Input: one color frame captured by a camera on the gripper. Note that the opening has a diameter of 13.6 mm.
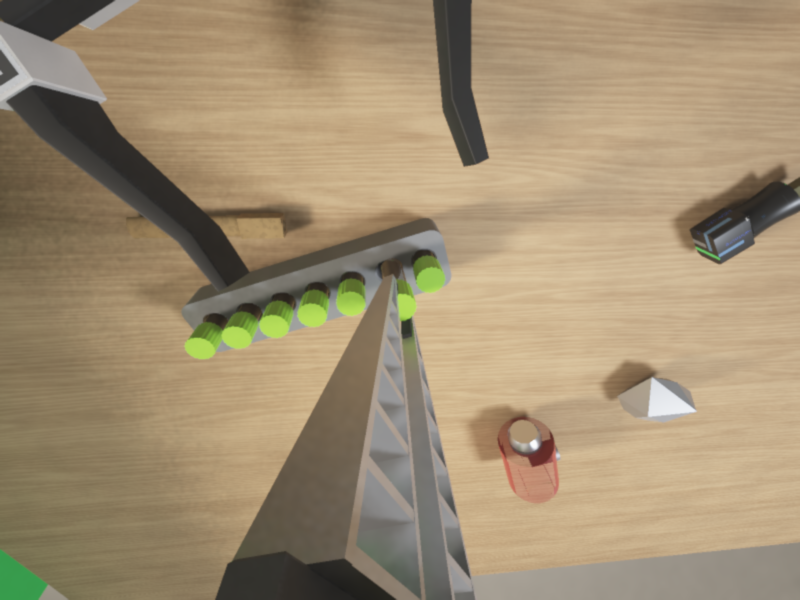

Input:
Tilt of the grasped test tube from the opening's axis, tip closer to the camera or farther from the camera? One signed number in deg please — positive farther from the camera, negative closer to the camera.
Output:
0

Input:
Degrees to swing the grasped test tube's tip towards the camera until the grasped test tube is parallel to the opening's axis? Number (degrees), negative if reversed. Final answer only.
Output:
0

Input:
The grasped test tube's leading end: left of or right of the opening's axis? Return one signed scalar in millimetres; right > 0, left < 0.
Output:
2.6

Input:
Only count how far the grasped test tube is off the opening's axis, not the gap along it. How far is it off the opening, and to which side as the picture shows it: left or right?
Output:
2.6 mm to the right

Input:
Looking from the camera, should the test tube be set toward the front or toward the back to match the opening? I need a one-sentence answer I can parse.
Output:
It should be set toward the back.

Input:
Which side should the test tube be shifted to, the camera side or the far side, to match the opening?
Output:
The far side, 3.5 mm.

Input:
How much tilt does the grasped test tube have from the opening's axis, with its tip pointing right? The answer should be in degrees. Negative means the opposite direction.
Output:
-2

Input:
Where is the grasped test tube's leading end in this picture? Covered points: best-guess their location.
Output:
[391, 267]

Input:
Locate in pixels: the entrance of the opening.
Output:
[387, 271]

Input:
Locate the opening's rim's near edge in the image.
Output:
[386, 261]

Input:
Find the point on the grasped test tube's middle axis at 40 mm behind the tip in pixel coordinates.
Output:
[399, 304]

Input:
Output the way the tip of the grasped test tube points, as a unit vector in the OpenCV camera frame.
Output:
[-0.12, -0.52, 0.85]

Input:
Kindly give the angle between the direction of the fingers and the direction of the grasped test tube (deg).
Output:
7 deg

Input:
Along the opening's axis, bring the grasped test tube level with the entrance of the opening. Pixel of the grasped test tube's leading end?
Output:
[391, 265]

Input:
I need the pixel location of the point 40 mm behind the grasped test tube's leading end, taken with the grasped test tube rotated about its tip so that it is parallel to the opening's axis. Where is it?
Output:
[397, 304]
